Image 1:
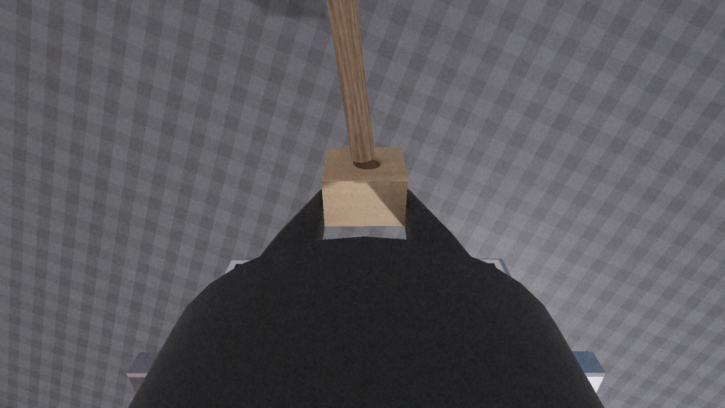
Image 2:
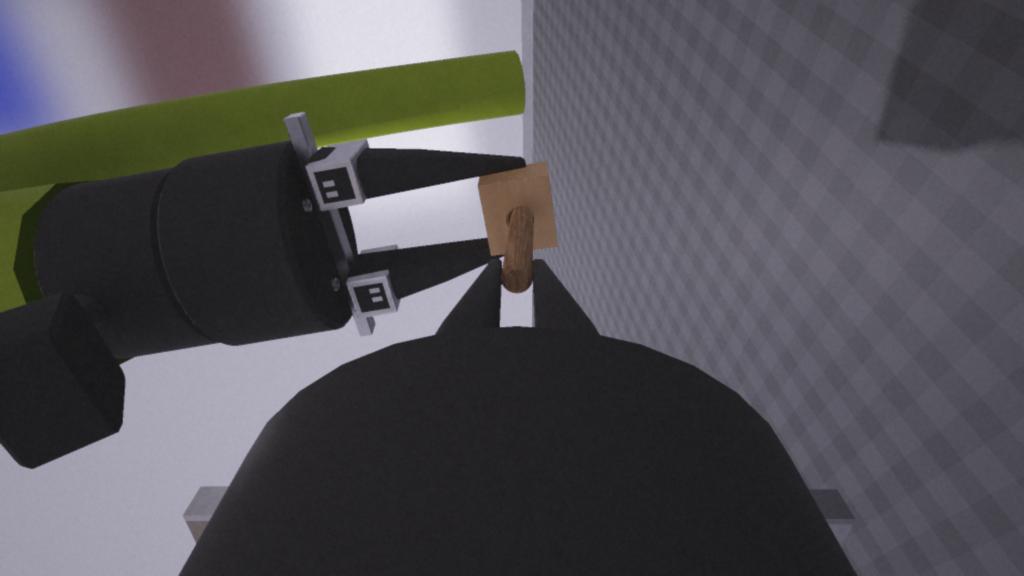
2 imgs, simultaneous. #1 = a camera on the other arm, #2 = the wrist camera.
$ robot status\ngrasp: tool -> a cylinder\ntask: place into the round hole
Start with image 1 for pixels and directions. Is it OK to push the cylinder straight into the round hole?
No. Swing the cylinder's tail end 7° right, pivoting on its leading end. Move the cylinder 1.5 mm right and 1.0 mm toward the camera. Then slide it straight in.
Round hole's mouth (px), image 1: (367, 162)
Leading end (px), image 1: (363, 160)
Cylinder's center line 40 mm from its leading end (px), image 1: (347, 43)
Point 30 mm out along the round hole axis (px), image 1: (367, 78)
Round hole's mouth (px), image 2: (520, 220)
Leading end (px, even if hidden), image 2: (522, 216)
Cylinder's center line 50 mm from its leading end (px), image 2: (518, 259)
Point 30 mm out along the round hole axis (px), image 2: (520, 253)
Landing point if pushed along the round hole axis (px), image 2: (522, 215)
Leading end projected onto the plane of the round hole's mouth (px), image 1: (363, 161)

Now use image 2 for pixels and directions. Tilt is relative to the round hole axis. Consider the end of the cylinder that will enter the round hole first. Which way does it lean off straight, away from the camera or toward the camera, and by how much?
Away from the camera, 7°

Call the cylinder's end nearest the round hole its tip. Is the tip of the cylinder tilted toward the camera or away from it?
away
